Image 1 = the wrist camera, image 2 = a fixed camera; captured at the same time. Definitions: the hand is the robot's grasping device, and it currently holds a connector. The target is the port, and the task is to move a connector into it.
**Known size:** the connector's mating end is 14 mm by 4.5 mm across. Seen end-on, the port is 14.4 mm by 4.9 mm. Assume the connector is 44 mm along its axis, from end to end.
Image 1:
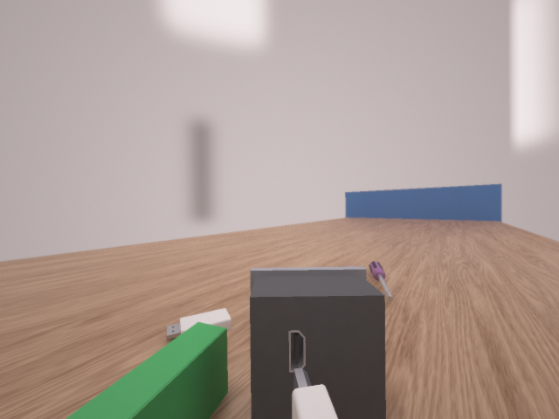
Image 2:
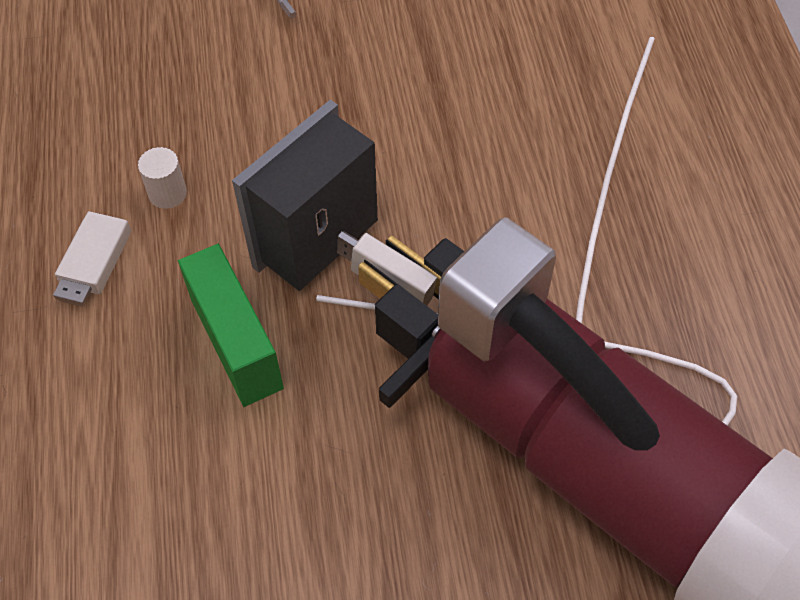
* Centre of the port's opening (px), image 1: (297, 351)
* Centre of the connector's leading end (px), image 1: (300, 386)
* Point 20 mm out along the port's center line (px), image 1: (303, 399)
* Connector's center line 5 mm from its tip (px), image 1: (304, 401)
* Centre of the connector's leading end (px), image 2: (340, 240)
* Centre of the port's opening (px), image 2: (321, 220)
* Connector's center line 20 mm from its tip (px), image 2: (379, 265)
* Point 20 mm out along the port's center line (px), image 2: (356, 247)
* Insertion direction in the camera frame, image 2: [-0.74, -0.57, 0.35]
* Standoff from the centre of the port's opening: 0.0102 m
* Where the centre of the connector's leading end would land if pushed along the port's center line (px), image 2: (322, 227)
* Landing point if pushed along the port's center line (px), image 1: (297, 363)
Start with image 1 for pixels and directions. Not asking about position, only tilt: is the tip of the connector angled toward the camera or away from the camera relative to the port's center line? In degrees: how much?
7 deg toward
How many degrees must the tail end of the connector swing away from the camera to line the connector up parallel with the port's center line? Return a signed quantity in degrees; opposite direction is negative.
-7
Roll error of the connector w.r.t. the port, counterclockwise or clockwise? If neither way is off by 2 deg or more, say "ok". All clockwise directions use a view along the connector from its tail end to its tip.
ok
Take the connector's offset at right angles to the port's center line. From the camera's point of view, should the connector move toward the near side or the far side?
Toward the near side.
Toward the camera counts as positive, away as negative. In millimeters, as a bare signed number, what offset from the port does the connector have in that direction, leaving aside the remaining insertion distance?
-4.6
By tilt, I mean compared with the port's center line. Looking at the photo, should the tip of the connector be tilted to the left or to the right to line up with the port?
To the right.
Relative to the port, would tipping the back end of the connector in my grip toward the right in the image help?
No
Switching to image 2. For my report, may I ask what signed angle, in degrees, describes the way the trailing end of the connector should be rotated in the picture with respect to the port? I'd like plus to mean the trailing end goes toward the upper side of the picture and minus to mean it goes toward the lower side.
-5°
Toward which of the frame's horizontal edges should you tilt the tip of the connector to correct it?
Toward the top edge
